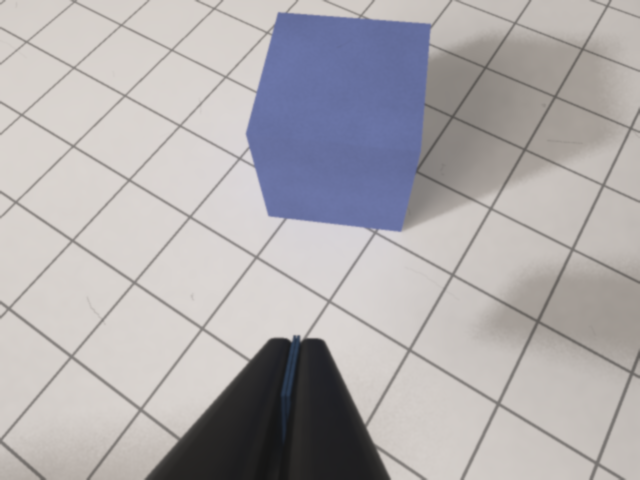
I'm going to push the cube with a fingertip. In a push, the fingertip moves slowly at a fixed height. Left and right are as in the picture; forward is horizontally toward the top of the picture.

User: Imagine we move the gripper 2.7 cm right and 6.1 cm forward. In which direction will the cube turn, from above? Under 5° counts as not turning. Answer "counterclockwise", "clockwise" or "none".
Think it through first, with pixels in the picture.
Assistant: The push goes from (297, 368) to (397, 146).
In the picture, it goes mostly up.
The center of mass is at (342, 128). Projected to the push's height, it's at (343, 96).
The push's line passes right of the center of mass.
Pushing up, right of the center of mass, turns it counterclockwise.
Answer: counterclockwise
